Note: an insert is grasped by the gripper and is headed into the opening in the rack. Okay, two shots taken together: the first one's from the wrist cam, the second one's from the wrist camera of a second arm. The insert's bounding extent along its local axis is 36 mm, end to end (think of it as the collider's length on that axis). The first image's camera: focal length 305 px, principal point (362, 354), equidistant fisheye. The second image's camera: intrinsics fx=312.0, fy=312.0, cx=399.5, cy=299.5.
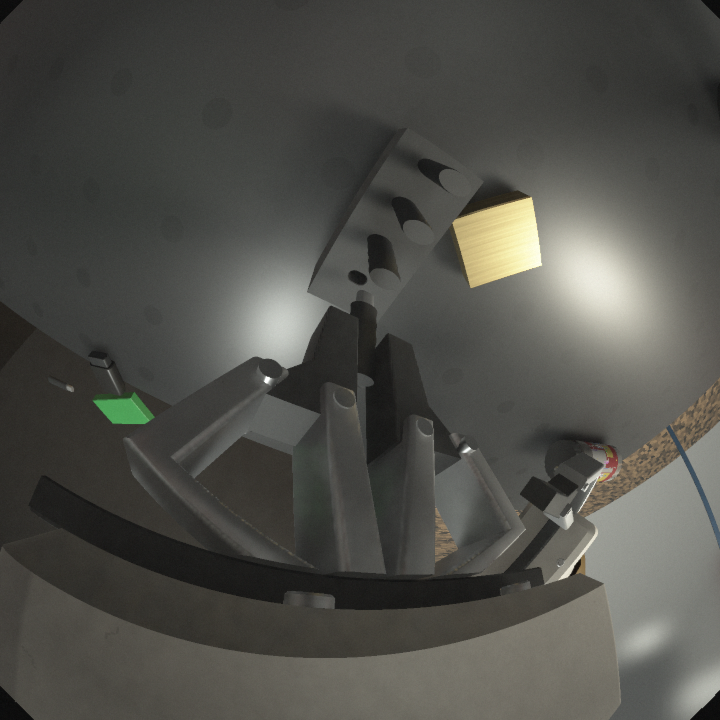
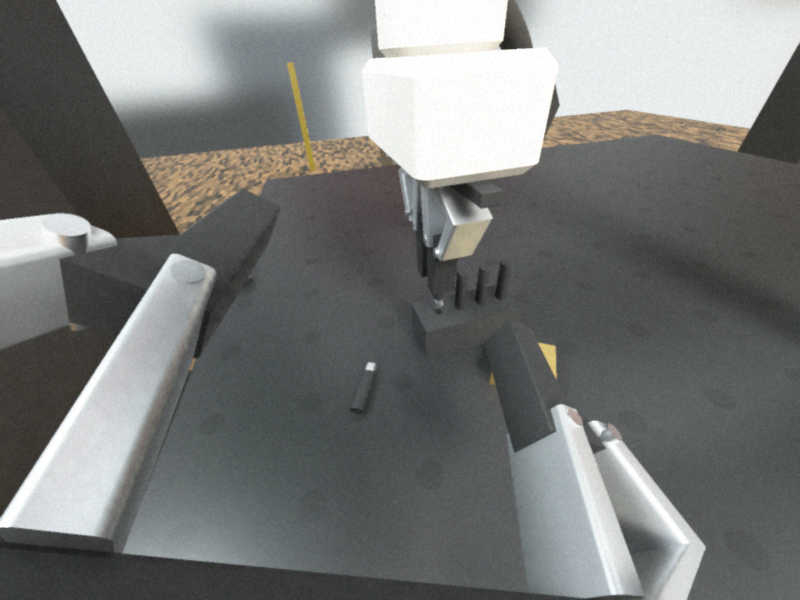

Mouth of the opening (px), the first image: (357, 277)
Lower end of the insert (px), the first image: (364, 295)
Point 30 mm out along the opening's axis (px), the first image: (356, 323)
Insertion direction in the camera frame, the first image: [0.00, -0.65, 0.76]
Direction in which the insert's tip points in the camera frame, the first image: [0.05, -0.77, 0.63]
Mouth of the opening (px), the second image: (438, 310)
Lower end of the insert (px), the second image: (439, 303)
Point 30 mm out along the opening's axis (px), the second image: (439, 274)
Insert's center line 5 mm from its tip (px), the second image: (438, 298)
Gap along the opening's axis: 9 mm
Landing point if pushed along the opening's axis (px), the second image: (439, 314)
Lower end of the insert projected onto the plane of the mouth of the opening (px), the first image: (364, 283)
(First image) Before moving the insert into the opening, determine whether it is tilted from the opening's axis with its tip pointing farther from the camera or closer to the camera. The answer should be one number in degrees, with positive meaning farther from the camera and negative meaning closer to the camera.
-10
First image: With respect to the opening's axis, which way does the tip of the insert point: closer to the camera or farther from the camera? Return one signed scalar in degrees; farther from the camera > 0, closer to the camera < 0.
-10
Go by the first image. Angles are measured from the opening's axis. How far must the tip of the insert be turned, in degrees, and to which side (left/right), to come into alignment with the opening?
3 degrees, left
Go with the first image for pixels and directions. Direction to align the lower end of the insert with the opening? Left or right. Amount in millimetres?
3 mm left
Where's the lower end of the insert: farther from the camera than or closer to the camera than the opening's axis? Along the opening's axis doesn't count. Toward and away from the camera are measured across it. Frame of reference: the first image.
Farther
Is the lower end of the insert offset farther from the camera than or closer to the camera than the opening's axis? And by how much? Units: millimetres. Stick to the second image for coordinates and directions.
4 mm closer
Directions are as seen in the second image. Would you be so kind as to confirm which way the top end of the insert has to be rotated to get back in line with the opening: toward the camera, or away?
Away
